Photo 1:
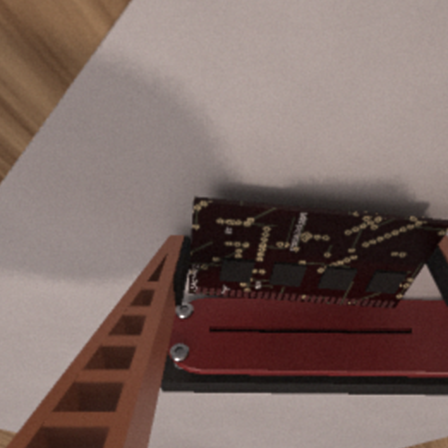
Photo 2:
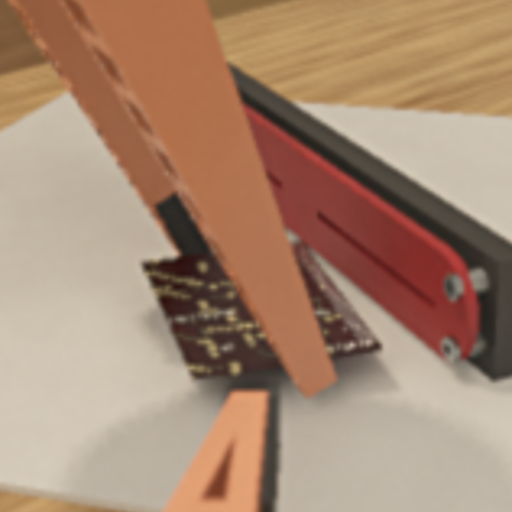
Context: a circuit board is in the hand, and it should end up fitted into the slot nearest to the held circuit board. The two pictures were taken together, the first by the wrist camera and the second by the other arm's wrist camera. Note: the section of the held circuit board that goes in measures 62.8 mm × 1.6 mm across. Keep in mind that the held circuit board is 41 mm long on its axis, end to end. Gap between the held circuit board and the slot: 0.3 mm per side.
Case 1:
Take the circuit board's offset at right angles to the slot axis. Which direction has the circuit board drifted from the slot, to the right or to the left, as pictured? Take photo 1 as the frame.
It has drifted to the left.
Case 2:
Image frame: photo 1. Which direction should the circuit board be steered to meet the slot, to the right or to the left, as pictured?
It should be steered to the right.
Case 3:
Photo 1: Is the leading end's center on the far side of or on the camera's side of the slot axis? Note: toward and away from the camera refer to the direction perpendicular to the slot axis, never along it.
far side
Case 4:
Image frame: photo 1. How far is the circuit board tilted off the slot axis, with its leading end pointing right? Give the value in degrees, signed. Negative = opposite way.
-7.8
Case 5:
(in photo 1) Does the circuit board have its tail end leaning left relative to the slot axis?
no
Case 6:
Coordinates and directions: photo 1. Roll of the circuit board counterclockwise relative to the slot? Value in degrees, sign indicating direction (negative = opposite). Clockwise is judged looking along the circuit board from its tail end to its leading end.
+0.7
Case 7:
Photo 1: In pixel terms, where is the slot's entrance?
[310, 329]
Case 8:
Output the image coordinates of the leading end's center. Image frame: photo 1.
[293, 299]
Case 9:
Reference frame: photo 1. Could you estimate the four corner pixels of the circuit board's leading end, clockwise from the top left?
[192, 289], [390, 303], [391, 308], [191, 294]
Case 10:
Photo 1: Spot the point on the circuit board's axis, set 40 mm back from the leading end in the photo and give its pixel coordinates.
[324, 213]
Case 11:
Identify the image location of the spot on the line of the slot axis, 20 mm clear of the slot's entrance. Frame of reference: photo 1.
[315, 296]
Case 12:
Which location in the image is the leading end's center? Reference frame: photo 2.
[338, 290]
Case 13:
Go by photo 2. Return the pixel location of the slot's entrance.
[371, 256]
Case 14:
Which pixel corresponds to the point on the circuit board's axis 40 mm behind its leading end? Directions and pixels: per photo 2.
[169, 314]
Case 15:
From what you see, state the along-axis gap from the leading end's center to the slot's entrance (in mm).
11.4 mm
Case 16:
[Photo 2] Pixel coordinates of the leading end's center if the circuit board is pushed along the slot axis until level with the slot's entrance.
[382, 281]
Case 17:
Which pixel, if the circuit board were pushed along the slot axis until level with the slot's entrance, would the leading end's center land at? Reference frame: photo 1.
[291, 317]
